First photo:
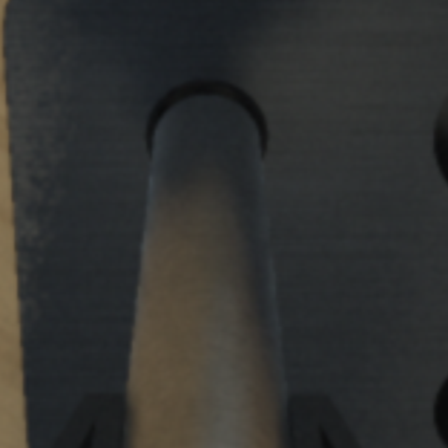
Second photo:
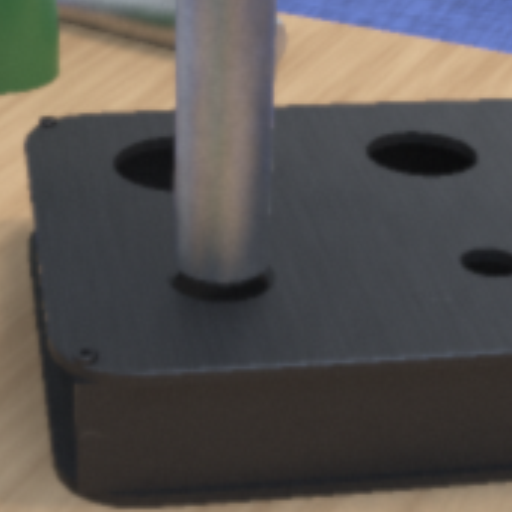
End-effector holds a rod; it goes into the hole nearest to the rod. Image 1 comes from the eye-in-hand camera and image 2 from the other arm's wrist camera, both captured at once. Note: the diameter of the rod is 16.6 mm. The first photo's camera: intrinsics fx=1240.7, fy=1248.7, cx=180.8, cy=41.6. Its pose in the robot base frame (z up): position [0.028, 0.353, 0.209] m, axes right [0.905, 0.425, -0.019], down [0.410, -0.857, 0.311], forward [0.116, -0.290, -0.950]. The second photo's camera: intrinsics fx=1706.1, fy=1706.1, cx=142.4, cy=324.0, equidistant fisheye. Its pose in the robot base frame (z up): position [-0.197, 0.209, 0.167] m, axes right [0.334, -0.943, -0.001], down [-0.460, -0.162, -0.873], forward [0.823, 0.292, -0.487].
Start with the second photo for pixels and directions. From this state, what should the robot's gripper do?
It's lined up and straight, so push it straight in.
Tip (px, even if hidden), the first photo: (206, 139)
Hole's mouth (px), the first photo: (206, 136)
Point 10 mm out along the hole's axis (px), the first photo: (206, 162)
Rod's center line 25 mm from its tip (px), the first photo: (206, 210)
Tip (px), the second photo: (221, 270)
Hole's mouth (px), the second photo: (220, 276)
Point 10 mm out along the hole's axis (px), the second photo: (221, 225)
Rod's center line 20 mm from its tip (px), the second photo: (223, 166)
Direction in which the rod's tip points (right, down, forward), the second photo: [0.00, 0.87, 0.49]
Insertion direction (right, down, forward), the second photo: [0.00, 0.87, 0.49]
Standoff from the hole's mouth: 0.0012 m
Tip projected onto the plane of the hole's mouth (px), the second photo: (220, 276)
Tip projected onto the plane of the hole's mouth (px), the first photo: (206, 137)
